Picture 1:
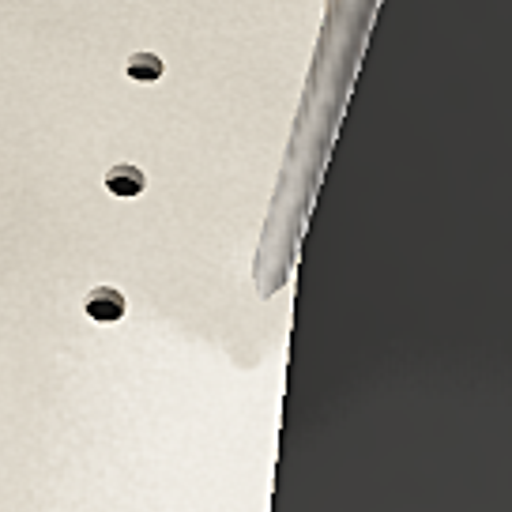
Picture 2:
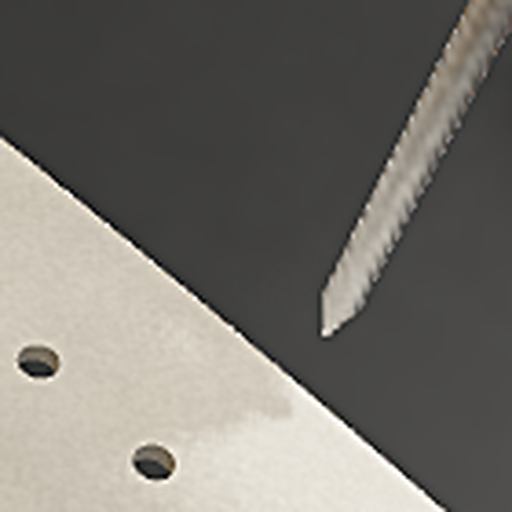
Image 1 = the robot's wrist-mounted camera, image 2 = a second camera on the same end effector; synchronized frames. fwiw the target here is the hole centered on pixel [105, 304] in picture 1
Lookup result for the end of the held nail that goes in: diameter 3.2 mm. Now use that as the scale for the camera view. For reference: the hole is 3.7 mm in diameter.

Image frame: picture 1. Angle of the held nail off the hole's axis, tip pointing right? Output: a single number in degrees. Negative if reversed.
+1
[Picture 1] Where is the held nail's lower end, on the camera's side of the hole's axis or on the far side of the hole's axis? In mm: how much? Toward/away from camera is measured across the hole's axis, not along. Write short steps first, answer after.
Picture 1: tip at (262, 299), hole at (105, 304)
Picture 2: tip at (325, 334), hole at (154, 462)
Let g be the gap along the axis, d the offset away from picture 1's camera, and s the offset to the right in picture 1
s ≈ 12.8 mm
In picture 1 it looks 3.0 mm out along the axis: 0.52 g + 0.85 d - 0.06 s = 3.0
In picture 2 it looks 9.7 mm across the axis (right is positive): -0.83 d + 0.56 s = 9.7
Solving: g = 12.2 mm, d = -3.1 mm
Answer: camera's side, 3.1 mm
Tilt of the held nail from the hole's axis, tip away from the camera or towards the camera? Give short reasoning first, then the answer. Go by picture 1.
If it were straight, the held nail would be seen about 33° from end-on
It's seen about 30° from end-on
Its top leans 33 - 30 = 3° towards the camera, so its tip points away from the camera
Answer: away
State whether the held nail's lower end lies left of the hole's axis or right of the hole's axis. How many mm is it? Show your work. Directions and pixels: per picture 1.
Tip at (262, 299), hole at (105, 304)
Gap along the axis ≈ 12.3 mm
Pushed straight in, it lands at (238, 370)
Its miss has a component of 145.7 px right
Scale that way ≈ 11.42 px/mm
Offset = 145.7 / 11.42 = 12.8 mm
Answer: right, 12.8 mm
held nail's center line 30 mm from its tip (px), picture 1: (325, 96)
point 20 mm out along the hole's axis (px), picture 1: (130, 178)
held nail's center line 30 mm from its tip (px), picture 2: (450, 90)
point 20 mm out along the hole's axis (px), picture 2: (206, 312)
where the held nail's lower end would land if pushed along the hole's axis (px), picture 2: (287, 421)
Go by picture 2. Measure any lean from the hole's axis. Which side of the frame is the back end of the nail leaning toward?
Right
